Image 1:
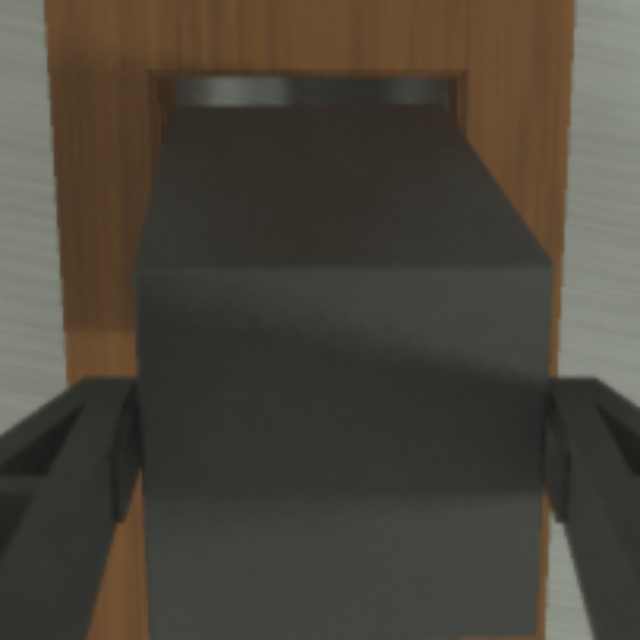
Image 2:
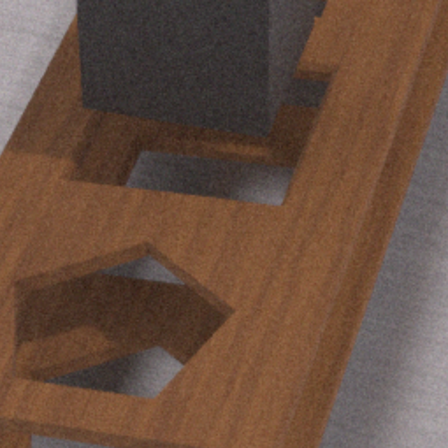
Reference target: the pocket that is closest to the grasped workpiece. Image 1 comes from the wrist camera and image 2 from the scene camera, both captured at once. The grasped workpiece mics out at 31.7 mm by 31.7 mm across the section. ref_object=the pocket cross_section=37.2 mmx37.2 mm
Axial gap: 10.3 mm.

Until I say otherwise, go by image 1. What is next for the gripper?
Swing the grasped workpiece's tail end 3 degrees left, pivoting on its tip. Then slide it straight in.
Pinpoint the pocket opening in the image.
(309, 226)
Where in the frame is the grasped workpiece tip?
(307, 237)
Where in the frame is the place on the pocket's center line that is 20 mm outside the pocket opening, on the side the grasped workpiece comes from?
(305, 267)
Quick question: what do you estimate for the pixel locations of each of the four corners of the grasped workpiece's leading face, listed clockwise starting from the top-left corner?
(170, 105), (441, 103), (435, 359), (179, 364)
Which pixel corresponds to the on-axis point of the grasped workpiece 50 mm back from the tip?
(329, 368)
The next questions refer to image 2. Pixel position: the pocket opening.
(202, 121)
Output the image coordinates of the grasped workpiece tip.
(200, 67)
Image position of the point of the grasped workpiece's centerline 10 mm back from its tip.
(199, 18)
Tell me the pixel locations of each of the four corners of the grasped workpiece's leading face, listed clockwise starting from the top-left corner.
(137, 0), (314, 26), (267, 139), (82, 109)
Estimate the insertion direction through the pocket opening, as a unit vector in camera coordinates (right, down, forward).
[0.10, 0.68, 0.73]
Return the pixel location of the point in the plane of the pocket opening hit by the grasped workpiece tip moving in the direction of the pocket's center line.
(204, 116)
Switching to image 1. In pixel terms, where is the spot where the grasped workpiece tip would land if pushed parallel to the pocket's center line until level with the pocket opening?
(309, 217)
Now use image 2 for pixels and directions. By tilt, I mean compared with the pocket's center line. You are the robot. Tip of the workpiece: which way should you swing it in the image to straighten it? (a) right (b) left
a
